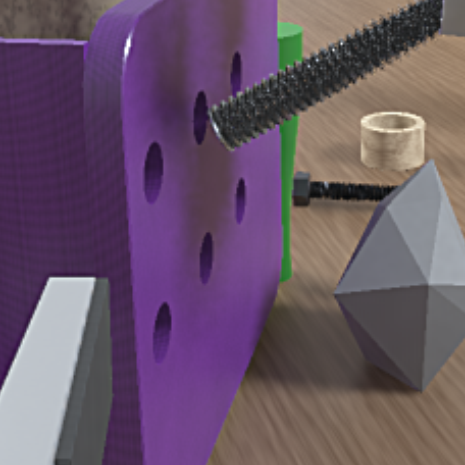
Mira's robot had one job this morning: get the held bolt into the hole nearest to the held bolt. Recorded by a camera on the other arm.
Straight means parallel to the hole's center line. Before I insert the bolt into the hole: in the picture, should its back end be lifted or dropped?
Dropped

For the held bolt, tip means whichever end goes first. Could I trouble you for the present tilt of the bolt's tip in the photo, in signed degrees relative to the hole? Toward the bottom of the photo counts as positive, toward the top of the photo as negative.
+30°

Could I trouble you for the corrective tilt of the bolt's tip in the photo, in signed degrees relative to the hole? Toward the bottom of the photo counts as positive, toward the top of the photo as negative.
-30°

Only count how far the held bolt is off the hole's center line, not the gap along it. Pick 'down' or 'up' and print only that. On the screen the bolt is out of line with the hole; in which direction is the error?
down
